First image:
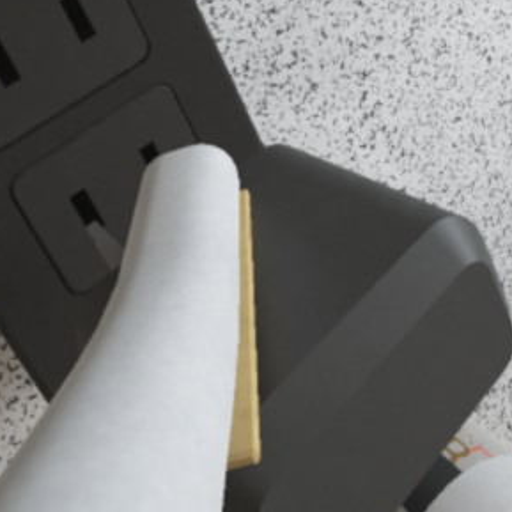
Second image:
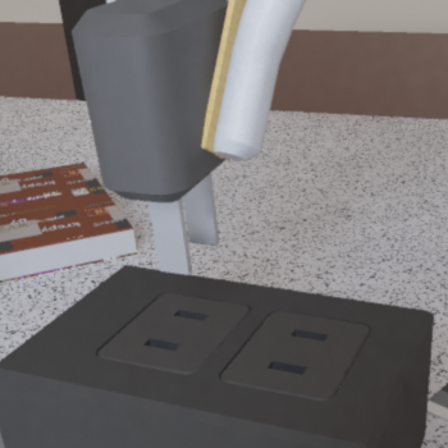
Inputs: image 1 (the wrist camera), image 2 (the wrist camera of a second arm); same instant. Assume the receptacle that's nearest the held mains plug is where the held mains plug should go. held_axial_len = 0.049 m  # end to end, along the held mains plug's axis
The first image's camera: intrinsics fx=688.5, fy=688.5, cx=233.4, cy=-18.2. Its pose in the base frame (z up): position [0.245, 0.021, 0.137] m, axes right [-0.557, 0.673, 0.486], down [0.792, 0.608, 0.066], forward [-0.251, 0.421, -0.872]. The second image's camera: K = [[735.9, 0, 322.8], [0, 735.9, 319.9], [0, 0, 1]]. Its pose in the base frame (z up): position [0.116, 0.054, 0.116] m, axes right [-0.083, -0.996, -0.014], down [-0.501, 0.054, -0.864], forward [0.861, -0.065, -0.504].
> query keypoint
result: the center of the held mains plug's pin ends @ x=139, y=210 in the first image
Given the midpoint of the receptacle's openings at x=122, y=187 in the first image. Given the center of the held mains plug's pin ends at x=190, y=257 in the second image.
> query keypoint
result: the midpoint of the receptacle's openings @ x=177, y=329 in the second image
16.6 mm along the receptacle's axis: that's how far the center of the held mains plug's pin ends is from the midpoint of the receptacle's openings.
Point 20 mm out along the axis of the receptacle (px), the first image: x=174, y=236
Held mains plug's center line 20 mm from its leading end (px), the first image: x=213, y=269
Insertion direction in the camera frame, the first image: [-0.49, -0.07, 0.87]
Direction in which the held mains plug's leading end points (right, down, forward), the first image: [-0.52, -0.04, 0.85]
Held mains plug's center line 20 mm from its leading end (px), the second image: x=177, y=163
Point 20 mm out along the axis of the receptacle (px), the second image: x=165, y=243
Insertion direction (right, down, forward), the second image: [0.01, 0.86, 0.50]
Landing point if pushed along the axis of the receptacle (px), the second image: x=199, y=328
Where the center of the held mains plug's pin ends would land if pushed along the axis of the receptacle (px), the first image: x=100, y=172

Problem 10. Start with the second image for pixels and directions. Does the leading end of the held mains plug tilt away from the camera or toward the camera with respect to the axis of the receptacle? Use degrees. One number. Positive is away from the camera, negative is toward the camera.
2

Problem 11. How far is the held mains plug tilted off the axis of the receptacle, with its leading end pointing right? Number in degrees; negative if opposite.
1

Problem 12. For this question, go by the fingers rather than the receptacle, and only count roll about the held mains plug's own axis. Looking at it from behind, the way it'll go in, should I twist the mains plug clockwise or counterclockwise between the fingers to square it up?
clockwise

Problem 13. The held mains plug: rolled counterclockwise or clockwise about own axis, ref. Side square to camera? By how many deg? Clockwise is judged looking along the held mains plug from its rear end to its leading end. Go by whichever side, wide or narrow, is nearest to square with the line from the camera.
30° clockwise
